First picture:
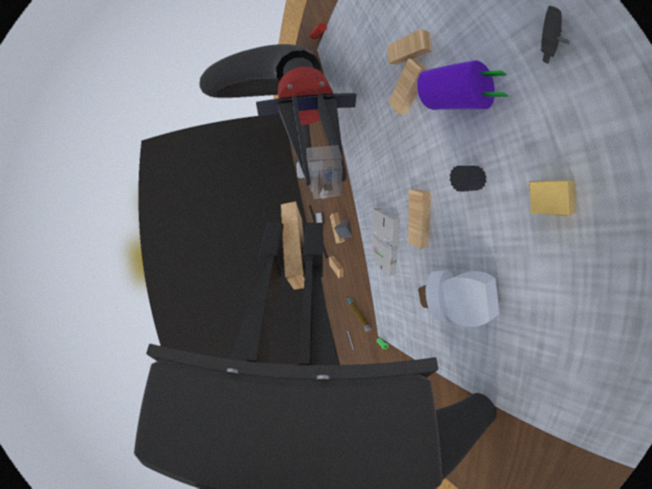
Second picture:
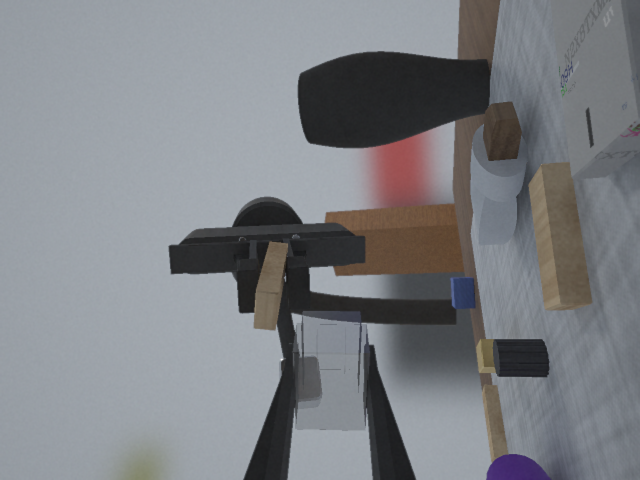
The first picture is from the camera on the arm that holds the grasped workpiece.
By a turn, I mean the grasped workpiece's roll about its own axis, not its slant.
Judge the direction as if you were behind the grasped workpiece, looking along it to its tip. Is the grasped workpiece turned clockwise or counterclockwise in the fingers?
counterclockwise
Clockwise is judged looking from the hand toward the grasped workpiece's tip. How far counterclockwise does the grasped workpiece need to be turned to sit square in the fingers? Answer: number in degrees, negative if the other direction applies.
-6
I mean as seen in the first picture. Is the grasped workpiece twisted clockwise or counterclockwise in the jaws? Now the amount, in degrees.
6 deg counterclockwise
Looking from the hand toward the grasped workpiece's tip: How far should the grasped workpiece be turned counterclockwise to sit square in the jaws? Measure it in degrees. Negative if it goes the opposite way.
-6
